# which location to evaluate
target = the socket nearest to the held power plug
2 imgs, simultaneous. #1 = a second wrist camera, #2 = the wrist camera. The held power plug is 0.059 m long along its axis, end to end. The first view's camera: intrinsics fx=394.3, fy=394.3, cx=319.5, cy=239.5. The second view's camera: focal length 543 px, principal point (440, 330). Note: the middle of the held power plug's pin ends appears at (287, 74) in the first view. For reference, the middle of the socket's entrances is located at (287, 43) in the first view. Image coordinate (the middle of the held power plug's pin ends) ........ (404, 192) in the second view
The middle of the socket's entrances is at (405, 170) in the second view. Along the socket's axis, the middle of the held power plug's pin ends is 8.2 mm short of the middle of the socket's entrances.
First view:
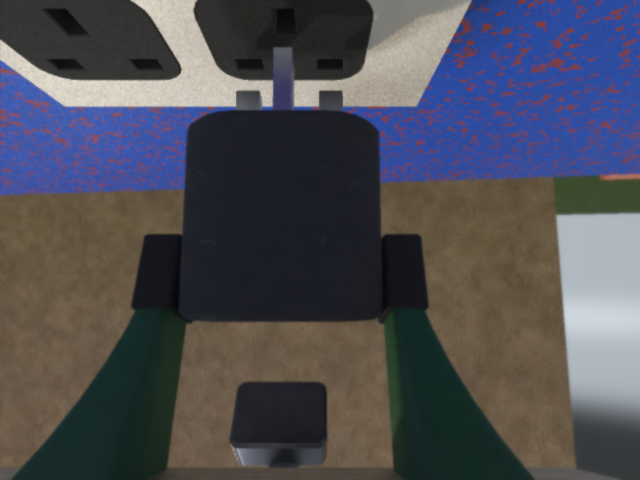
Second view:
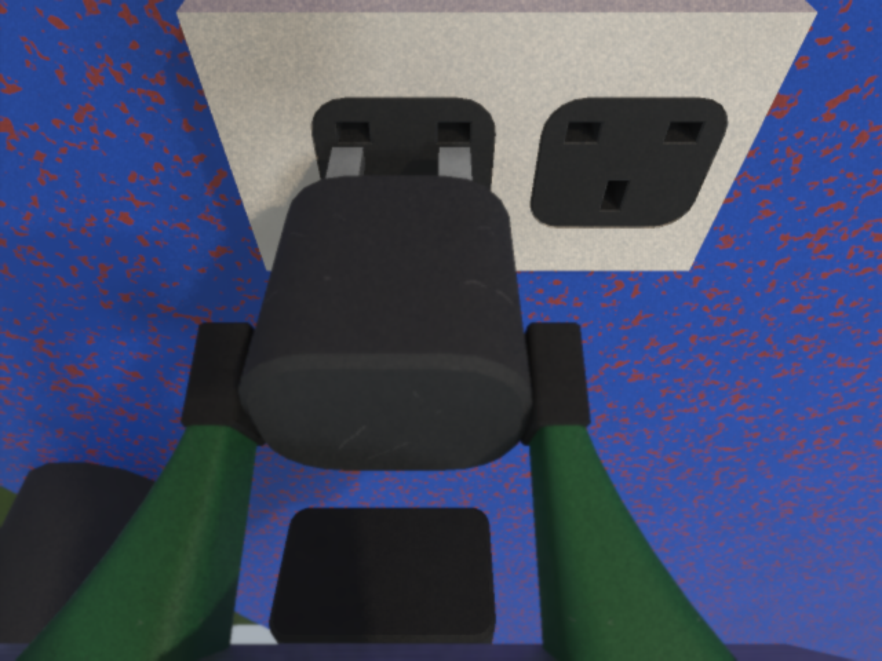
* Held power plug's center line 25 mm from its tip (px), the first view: (285, 172)
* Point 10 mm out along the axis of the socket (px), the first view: (287, 80)
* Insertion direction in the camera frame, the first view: [0.00, -0.99, 0.13]
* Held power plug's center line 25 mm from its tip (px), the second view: (398, 271)
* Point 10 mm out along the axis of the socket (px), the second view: (403, 197)
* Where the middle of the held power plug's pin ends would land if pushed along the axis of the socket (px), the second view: (405, 170)
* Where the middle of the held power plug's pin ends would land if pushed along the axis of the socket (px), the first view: (287, 43)
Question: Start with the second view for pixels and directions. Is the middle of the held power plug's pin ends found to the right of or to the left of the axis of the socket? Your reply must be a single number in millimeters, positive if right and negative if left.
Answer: 0.0
